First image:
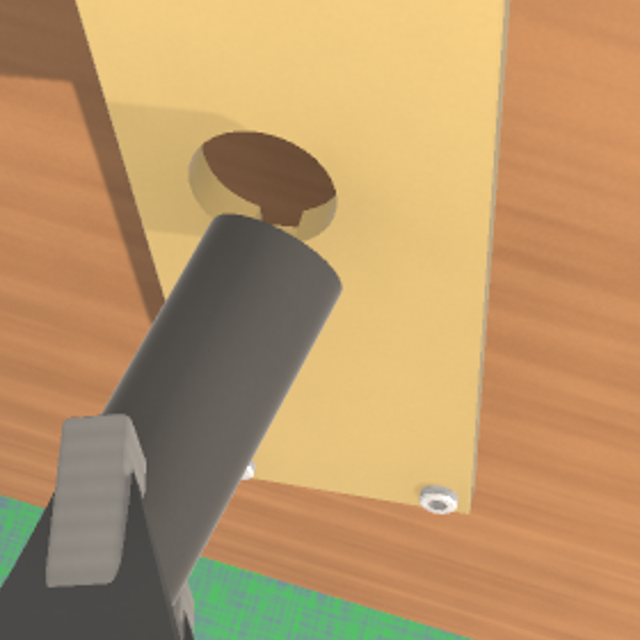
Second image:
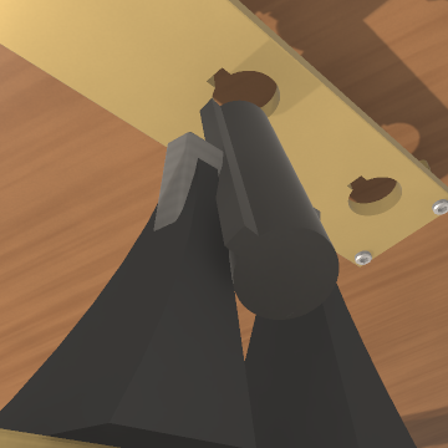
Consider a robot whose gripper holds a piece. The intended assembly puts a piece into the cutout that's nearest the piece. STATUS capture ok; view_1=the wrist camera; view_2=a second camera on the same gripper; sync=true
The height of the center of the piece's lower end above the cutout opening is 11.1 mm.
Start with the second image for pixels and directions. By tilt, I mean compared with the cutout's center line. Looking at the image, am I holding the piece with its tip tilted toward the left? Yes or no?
Yes

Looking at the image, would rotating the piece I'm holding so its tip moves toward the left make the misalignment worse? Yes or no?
Yes

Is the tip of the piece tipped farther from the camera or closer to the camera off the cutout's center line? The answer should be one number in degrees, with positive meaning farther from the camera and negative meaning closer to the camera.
+20

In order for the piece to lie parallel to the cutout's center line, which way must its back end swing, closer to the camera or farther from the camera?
Farther

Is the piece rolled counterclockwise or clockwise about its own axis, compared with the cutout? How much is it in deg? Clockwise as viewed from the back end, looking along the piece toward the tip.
0 degrees

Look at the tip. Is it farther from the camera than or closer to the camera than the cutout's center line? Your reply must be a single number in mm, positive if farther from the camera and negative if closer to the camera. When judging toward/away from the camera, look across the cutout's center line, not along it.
+3

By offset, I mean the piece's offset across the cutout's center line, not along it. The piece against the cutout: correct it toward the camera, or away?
toward the camera

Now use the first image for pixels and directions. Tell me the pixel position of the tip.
[275, 258]

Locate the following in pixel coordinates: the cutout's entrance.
[261, 190]

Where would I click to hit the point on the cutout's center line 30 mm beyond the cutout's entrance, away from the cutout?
[197, 370]

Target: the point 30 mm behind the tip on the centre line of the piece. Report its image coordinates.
[162, 463]

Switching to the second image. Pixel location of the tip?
[238, 131]

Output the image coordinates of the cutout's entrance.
[246, 99]

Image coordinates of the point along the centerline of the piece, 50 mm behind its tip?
[265, 210]

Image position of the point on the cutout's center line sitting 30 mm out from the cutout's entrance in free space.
[258, 168]

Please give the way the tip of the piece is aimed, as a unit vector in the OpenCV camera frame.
[-0.21, -0.35, 0.91]

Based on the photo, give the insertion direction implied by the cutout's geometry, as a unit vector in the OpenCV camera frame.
[-0.18, -0.66, 0.73]

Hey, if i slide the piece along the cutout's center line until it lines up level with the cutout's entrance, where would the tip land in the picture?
[234, 108]

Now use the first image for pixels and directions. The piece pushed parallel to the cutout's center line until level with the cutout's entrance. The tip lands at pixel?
[296, 195]

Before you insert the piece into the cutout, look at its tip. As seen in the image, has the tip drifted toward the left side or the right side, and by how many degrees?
The right side, 10 degrees

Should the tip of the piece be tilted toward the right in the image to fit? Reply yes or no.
no
